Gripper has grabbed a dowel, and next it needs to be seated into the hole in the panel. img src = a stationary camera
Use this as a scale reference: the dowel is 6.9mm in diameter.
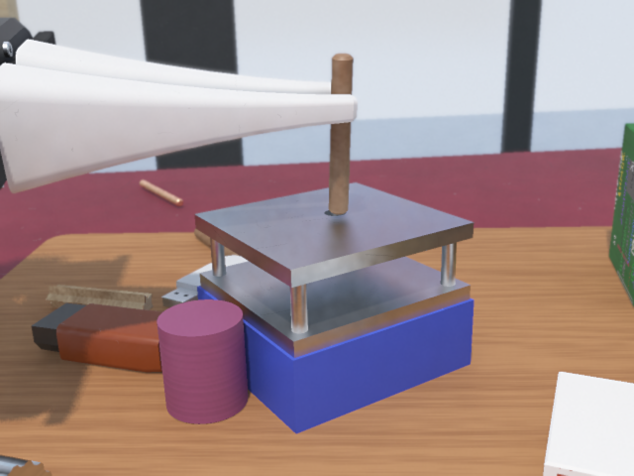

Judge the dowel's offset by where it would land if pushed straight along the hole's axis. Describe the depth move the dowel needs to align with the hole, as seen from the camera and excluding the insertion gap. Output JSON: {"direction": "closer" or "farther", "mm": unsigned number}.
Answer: {"direction": "farther", "mm": 3.2}
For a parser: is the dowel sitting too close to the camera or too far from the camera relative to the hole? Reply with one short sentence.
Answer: It is too close to the camera.
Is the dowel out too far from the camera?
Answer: No
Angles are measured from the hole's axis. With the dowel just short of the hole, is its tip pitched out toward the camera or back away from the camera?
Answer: Back away from the camera
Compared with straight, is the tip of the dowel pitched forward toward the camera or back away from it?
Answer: The tip is pitched back away from the camera.
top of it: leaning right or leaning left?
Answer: right
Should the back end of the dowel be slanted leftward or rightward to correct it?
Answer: It should be slanted leftward.
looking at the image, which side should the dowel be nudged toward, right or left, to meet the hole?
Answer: left
